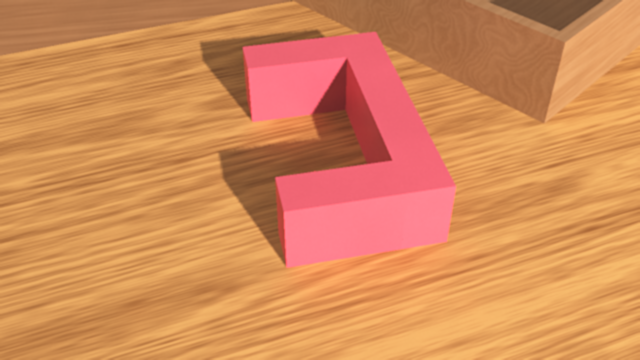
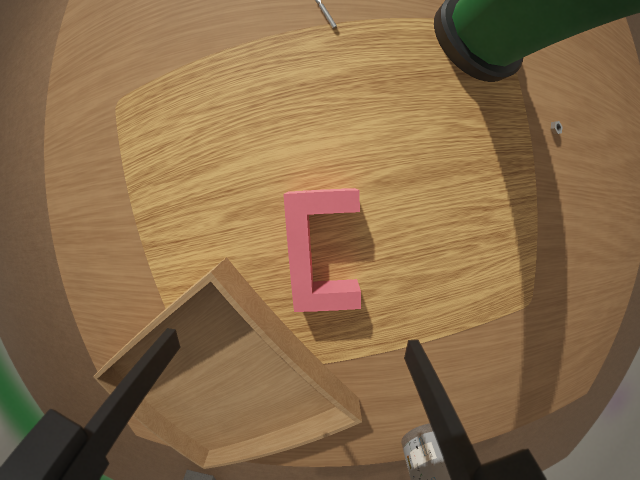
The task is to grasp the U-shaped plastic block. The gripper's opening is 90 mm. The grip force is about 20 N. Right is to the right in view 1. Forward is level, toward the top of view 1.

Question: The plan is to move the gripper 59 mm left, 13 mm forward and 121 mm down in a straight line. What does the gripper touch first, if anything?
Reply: The U-shaped plastic block
